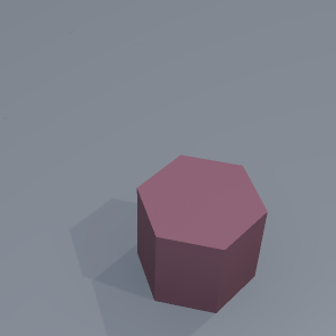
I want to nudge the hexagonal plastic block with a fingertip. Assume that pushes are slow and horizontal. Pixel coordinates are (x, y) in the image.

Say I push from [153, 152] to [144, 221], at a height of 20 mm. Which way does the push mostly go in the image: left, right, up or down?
down

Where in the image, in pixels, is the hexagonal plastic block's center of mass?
[198, 233]

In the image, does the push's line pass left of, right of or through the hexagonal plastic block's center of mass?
Left of it

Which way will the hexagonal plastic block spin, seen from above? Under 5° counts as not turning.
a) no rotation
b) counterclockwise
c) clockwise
b
